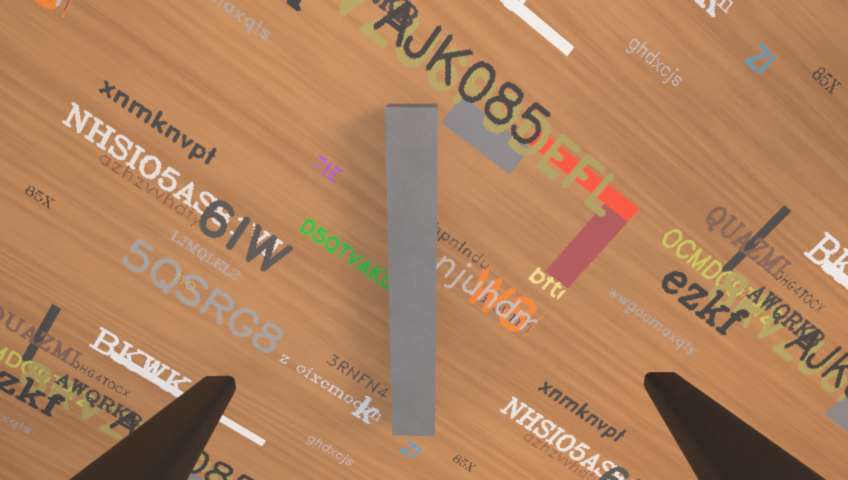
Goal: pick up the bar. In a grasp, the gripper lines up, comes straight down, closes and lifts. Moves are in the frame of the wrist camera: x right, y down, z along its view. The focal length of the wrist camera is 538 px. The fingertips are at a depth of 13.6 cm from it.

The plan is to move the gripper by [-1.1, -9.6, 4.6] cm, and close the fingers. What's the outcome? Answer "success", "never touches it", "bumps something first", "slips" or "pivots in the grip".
never touches it
